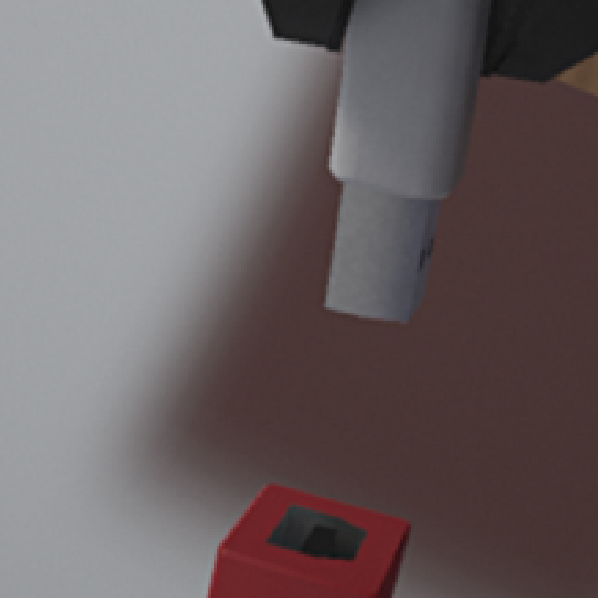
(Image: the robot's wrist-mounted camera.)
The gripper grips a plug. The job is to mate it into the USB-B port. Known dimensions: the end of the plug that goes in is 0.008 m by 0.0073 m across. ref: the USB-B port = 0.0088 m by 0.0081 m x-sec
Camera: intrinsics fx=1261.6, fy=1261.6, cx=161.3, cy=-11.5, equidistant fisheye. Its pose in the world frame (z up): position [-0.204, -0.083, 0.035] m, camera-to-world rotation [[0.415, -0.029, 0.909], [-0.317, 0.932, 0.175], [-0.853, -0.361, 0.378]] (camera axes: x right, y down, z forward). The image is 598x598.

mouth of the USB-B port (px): x=319, y=534
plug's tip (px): x=376, y=302
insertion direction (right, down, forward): [-0.15, 0.98, 0.10]
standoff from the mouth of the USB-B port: 22 mm
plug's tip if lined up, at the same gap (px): x=369, y=313
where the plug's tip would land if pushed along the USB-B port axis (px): x=328, y=518
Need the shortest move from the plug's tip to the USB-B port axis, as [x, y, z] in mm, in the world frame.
[-3.4, 0.0, -0.2]
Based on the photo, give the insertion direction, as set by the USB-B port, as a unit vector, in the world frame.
[0.00, 0.98, -0.18]
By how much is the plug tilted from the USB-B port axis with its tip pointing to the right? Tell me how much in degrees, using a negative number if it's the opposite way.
2
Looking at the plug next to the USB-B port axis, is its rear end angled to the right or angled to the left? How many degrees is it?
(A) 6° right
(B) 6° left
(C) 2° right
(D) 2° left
D
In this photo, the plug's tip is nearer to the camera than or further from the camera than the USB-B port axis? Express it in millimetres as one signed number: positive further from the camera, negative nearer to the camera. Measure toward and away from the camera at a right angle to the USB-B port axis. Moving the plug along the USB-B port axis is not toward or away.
3
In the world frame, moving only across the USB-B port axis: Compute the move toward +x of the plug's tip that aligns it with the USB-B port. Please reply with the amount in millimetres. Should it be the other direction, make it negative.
-3
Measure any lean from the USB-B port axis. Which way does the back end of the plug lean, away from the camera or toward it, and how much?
Toward the camera, 5 degrees.
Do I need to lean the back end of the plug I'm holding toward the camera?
No.
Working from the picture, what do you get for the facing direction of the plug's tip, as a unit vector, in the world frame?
[0.09, 0.97, -0.20]
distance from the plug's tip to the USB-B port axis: 3 mm
